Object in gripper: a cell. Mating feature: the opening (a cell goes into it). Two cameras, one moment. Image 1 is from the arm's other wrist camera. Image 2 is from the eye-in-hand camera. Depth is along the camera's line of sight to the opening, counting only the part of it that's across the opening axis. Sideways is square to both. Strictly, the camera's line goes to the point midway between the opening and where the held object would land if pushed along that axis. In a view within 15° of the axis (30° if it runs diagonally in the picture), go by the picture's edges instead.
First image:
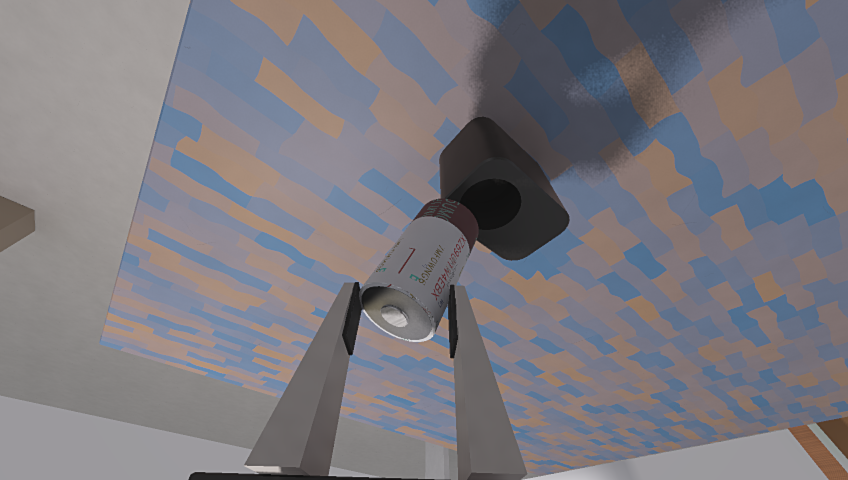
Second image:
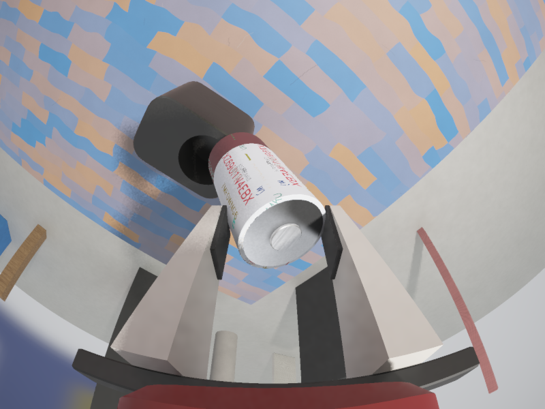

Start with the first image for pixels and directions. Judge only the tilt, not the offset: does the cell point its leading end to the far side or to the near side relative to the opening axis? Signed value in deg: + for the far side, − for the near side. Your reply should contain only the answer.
6

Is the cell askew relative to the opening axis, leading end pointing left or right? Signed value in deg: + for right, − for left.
21

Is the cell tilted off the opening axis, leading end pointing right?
yes
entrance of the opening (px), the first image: [489, 206]
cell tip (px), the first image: [448, 225]
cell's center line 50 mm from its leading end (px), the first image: [407, 293]
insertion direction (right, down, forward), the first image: [0.02, -0.65, 0.76]
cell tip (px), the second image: [238, 161]
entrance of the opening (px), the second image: [204, 161]
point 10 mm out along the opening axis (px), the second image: [200, 169]
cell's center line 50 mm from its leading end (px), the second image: [273, 217]
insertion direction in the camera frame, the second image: [0.00, -0.60, 0.80]
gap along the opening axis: 11.9 mm
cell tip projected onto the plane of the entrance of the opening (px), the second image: [241, 152]
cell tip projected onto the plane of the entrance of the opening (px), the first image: [447, 212]

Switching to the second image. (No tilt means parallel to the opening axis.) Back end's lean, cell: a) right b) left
a

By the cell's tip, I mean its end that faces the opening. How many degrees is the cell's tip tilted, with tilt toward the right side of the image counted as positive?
-19°
